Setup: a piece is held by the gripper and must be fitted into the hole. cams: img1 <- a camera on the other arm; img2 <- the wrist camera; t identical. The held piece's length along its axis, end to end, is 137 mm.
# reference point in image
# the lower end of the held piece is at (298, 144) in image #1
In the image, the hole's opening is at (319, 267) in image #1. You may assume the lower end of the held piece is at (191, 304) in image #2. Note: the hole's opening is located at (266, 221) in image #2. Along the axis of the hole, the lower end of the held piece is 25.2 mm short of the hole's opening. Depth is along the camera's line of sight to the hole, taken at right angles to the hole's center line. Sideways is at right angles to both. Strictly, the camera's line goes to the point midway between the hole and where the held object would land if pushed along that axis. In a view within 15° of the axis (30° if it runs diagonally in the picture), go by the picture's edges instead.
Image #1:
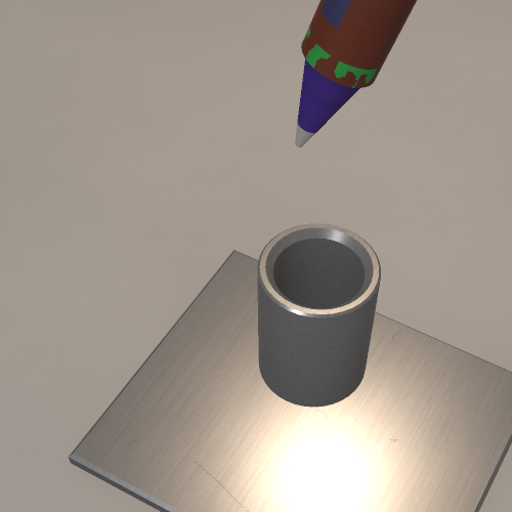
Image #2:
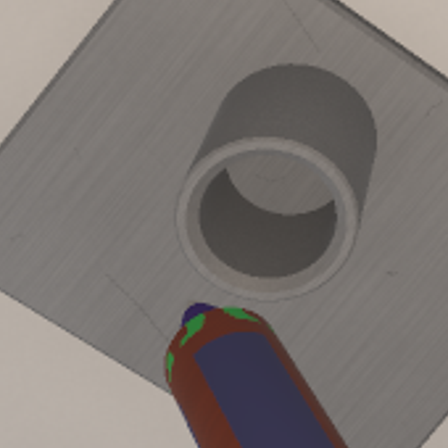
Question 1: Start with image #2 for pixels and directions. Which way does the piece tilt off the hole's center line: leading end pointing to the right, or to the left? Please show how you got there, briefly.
Leading end at (191, 304)
20 mm back along its center line: (236, 384)
If it were straight, that would be at (153, 398)
The difference has a component of 72.4 px to the right
At about 11.16 px/mm, that's 72.4 / 11.16 = 6.5 mm
Its back end leans asin(6.5 / 20) = 19° that way, so its leading end points to the left
Answer: left
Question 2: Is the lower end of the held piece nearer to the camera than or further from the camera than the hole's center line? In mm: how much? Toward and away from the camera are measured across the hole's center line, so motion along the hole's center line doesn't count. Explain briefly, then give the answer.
Image #2: leading end at (191, 304), hole at (266, 221)
Image #1: leading end at (298, 144), hole at (319, 267)
Let g be the gap along the axis, d the offset away from image #2's camera, and s the offset to the right in image #2
s ≈ -4.4 mm
In image #2 it looks 10.1 mm out along the axis: 0.41 g + 0.91 d + 0.02 s = 10.1
In image #1 it looks 17.1 mm out along the axis: 0.66 g - 0.74 d - 0.1 s = 17.1
Solving: g = 25.1 mm, d = -0.1 mm
Answer: 0.1 mm nearer
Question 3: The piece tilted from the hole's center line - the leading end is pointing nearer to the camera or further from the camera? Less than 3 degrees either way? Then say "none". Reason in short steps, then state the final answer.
Leading end at (191, 304)
20 mm back along its center line: (236, 384)
If it were straight, that would be at (153, 398)
The difference has a component of 29.5 px nearer to the camera
At about 9.8 px/mm, that's 29.5 / 9.8 = 3.0 mm
Its back end leans asin(3.0 / 20) = 9° that way, so its leading end points further from the camera
Answer: further
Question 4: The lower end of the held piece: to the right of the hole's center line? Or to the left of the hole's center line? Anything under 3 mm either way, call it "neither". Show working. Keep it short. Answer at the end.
Leading end at (191, 304), hole at (266, 221)
Gap along the axis ≈ 25.2 mm
Pushed straight in, it lands at (229, 209)
Its miss has a component of 38.9 px to the left
Scale that way ≈ 8.93 px/mm
Offset = 38.9 / 8.93 = 4.4 mm
Answer: left
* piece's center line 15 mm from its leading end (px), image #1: (341, 55)
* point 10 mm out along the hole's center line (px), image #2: (254, 256)
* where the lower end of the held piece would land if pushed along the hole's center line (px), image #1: (294, 262)
